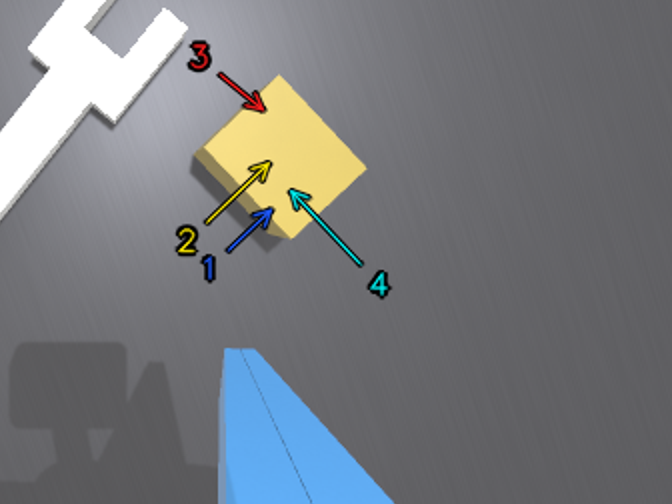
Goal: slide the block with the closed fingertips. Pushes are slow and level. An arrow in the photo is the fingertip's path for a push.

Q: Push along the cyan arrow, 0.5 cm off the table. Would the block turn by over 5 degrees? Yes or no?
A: No
